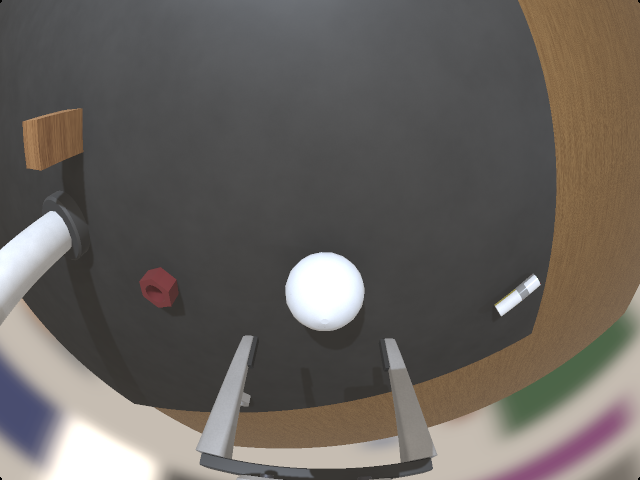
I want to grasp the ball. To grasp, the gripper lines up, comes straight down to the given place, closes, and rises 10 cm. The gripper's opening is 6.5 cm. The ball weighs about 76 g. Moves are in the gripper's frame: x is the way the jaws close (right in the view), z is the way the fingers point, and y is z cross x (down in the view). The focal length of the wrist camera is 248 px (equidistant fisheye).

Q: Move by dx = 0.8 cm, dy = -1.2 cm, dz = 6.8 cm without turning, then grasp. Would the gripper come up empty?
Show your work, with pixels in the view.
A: Open fingertips: [286, 251] and [376, 253]
Their height above the table: 3.0 cm
Way in: clear.
Between the pads: nothing. They close 0.3 cm to the side of it.
Answer: Yes.

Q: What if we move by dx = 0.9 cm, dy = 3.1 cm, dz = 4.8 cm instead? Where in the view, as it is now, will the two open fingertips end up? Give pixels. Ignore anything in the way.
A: [288, 313] and [373, 314]

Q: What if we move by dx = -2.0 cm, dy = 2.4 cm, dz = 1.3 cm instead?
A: [239, 341] and [339, 347]

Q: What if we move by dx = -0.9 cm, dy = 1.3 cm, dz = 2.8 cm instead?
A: [257, 315] and [356, 318]

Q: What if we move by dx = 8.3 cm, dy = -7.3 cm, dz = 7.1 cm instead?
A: [402, 169] and [483, 179]

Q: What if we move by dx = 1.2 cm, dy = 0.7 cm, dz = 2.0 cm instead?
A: [285, 320] and [390, 320]

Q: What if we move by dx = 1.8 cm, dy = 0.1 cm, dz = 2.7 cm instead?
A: [295, 306] and [399, 306]

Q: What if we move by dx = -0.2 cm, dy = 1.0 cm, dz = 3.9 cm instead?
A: [268, 301] and [364, 304]

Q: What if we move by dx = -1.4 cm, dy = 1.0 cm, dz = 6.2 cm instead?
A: [258, 279] and [344, 281]
